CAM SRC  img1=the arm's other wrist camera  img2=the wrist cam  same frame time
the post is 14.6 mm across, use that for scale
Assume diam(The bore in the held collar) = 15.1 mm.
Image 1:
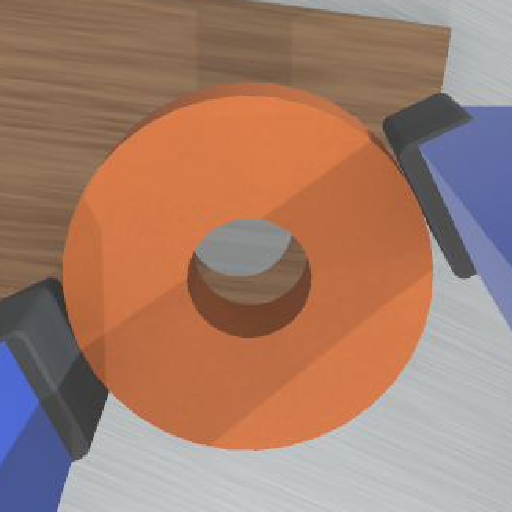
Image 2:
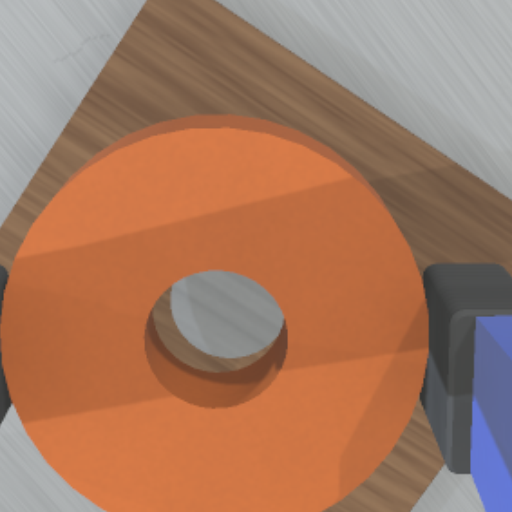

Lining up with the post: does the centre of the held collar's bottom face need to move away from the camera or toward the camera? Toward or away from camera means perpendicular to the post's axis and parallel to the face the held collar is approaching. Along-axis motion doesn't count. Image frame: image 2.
Away
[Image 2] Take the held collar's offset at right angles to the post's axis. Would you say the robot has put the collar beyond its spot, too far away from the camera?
No
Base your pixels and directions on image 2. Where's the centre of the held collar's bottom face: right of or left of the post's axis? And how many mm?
Left, 1.3 mm
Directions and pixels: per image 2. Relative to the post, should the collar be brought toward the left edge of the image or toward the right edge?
It should be brought toward the right edge.
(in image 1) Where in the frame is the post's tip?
(239, 226)
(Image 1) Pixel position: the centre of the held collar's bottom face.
(251, 250)
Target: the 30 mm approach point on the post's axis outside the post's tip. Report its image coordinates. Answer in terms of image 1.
(232, 299)
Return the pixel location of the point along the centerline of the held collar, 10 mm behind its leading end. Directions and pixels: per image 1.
(249, 274)
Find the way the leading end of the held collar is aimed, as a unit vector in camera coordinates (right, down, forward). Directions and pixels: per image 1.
[-0.04, -0.19, 0.98]
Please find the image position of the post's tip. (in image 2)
(230, 300)
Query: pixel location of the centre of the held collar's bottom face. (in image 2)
(218, 309)
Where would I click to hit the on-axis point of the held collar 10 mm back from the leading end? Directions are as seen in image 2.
(216, 335)
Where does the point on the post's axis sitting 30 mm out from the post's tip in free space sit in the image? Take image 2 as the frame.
(226, 382)
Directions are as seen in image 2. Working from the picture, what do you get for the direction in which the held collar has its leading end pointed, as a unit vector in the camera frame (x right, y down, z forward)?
[-0.04, -0.19, 0.98]
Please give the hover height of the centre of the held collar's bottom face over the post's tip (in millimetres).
8.9 mm
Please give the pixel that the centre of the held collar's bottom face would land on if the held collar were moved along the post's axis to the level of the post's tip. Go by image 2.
(220, 289)
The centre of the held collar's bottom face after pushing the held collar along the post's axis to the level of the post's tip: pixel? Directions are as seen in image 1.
(252, 231)
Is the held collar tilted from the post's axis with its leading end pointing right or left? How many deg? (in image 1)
0°
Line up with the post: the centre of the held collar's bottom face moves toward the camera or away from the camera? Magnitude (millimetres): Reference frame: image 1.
Toward, 0.6 mm
